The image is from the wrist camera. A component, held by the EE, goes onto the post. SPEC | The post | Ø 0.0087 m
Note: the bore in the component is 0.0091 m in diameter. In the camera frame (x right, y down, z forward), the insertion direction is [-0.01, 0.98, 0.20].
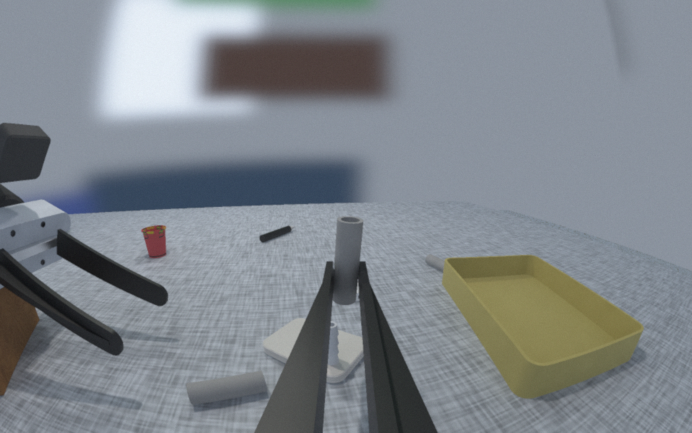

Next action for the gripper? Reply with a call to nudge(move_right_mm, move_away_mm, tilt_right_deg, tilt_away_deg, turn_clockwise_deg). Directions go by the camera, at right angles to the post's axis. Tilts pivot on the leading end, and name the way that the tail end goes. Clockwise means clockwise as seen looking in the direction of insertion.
nudge(-7.3, 2.4, -4, 4, 0)

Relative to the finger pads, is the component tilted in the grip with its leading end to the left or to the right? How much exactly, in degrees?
4° left
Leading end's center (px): (344, 299)
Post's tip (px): (330, 324)
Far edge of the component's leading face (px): (343, 293)
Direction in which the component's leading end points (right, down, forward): [-0.07, 0.96, 0.26]
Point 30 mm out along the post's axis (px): (330, 277)

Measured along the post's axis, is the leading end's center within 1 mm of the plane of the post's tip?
No
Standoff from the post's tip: 18.0 mm
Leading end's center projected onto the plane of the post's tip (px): (343, 326)
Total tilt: 5°
